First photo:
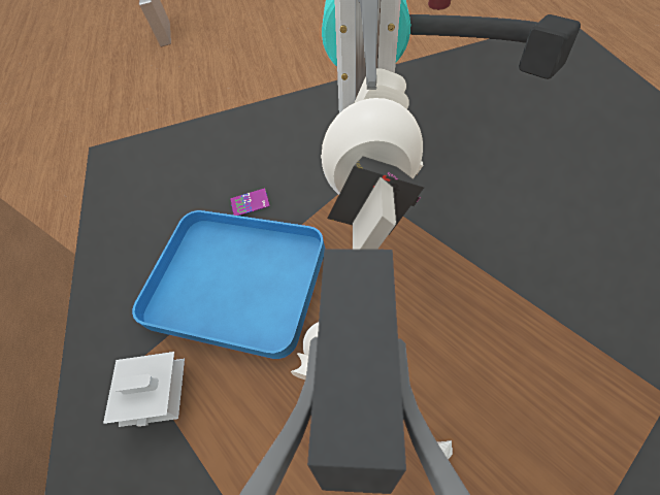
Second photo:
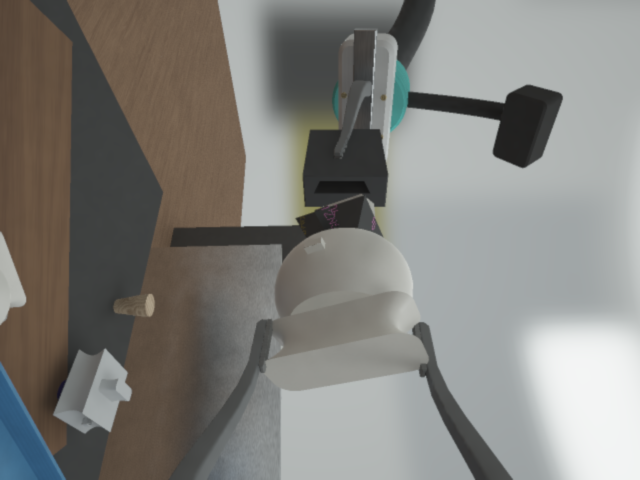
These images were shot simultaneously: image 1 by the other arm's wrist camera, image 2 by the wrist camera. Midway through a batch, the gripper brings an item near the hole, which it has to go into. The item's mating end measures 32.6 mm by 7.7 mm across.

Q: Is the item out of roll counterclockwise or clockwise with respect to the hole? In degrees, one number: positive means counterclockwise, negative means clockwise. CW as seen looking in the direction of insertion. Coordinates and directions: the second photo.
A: 22
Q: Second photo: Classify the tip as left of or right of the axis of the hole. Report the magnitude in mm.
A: 0.5 mm right
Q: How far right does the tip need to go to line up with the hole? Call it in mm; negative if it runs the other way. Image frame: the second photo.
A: -0.5
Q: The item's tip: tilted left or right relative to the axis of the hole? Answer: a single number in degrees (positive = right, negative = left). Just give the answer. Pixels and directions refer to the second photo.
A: 0
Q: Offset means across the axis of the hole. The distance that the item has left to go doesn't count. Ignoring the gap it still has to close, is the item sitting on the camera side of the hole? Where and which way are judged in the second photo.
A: Yes
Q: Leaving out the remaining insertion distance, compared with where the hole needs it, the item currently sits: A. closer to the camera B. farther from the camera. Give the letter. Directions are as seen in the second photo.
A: A
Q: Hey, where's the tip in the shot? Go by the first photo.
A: [374, 240]
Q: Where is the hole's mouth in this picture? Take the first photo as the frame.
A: [366, 289]
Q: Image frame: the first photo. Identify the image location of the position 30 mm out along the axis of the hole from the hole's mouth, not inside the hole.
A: [366, 232]
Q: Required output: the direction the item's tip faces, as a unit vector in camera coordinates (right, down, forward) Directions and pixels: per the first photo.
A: [-0.04, 0.78, -0.62]
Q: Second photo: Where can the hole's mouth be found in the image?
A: [341, 187]
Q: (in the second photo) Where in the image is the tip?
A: [342, 206]
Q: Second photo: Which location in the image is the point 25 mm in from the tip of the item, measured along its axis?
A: [342, 235]
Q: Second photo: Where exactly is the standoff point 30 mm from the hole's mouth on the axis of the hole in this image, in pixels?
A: [341, 217]
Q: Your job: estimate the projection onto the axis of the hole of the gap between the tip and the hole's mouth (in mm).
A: 24.8
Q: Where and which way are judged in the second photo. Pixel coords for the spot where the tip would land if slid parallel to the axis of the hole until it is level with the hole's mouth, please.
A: [342, 182]
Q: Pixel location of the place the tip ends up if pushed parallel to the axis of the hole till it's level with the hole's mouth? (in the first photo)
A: [376, 289]
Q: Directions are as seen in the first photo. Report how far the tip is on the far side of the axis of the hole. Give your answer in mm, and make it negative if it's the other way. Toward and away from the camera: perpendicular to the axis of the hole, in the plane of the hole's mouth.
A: -0.4
